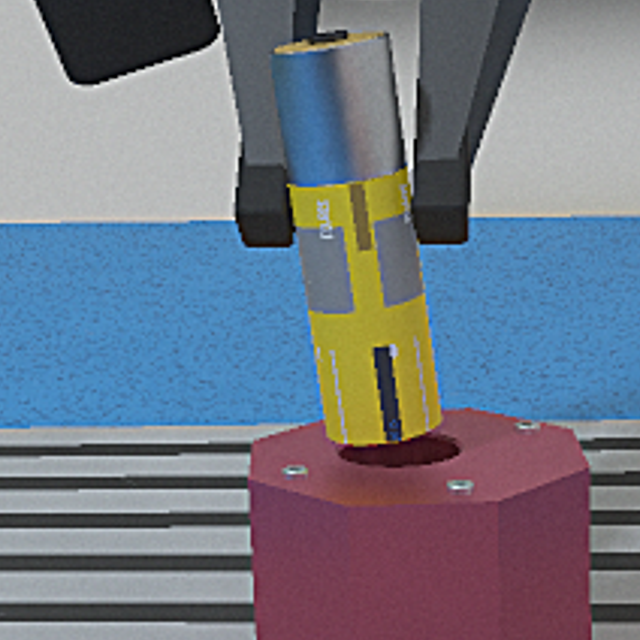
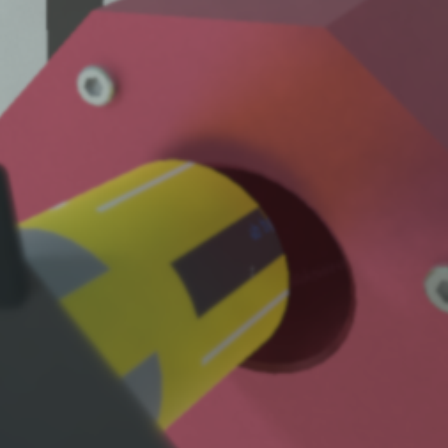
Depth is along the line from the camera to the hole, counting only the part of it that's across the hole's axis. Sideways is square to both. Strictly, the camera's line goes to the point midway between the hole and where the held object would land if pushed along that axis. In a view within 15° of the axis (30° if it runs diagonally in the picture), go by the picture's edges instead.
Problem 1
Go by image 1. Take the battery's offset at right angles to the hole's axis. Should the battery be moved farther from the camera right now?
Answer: Yes
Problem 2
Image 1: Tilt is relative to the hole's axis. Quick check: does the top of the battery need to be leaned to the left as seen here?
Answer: No.
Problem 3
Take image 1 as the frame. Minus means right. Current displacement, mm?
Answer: 2.6 mm
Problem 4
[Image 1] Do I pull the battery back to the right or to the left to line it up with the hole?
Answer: right
